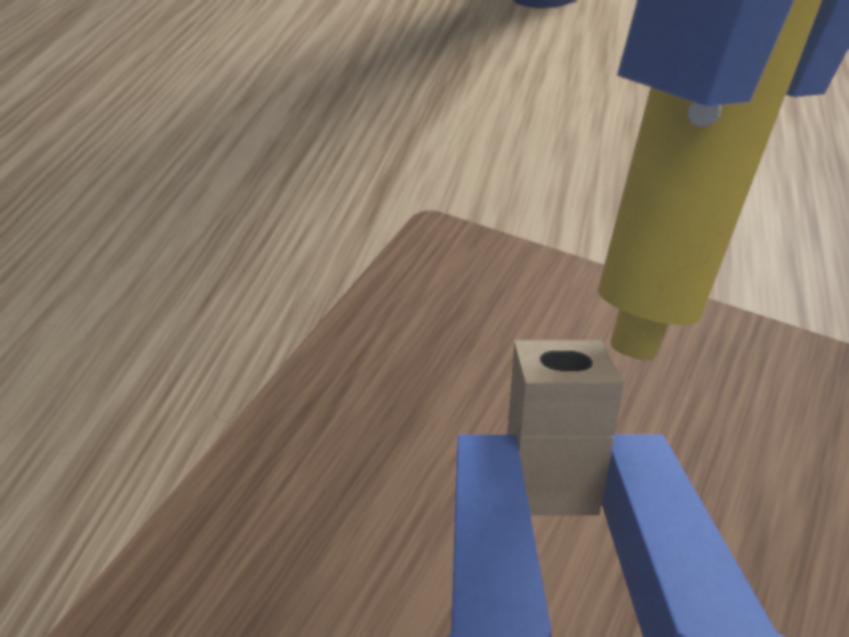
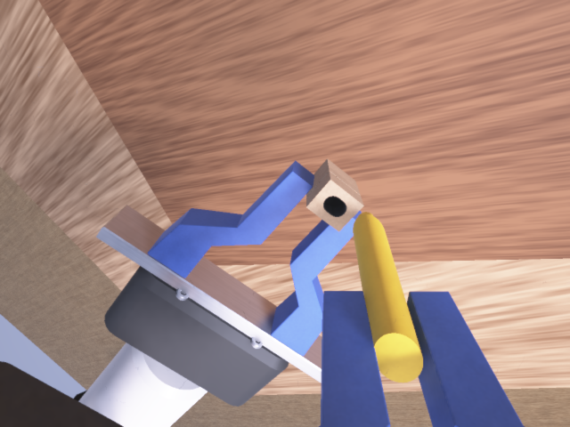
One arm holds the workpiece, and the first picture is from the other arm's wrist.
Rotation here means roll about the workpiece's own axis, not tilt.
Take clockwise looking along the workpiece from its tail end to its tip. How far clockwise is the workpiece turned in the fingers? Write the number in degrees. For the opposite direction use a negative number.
-22
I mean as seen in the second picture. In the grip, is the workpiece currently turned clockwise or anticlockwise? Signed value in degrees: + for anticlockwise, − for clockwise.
22
